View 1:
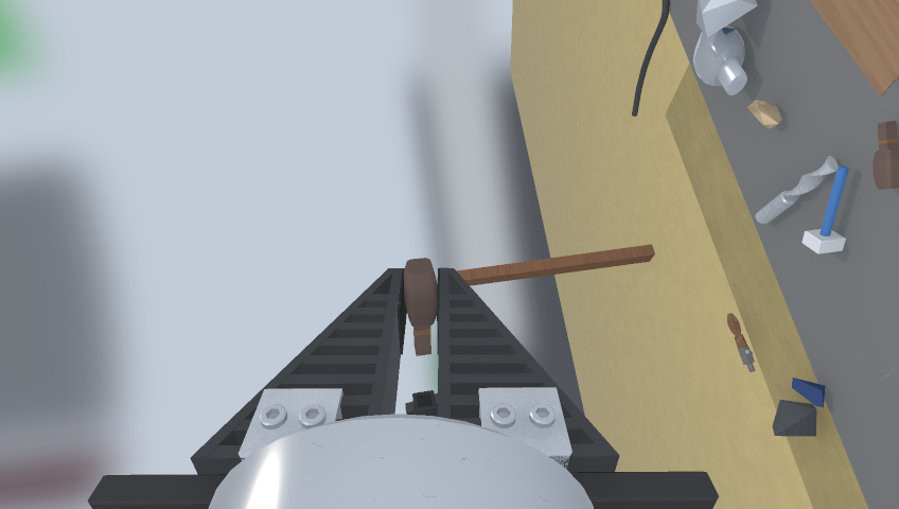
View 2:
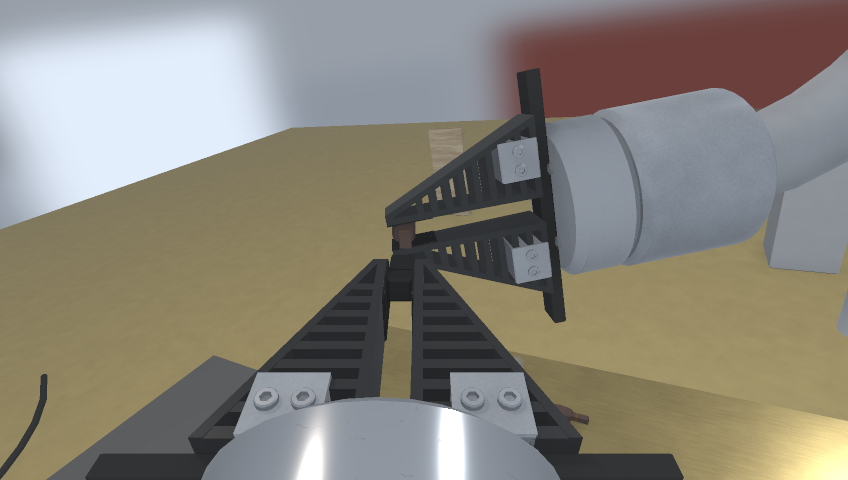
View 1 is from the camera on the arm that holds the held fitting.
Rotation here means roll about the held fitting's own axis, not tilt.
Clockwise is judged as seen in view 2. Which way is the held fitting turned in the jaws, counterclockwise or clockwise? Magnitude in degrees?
11° clockwise
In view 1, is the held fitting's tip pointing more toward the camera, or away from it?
Away
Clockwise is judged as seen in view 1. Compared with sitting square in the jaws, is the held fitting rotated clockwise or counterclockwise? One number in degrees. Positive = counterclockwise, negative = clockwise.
11
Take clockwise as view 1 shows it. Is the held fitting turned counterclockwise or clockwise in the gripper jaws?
Counterclockwise
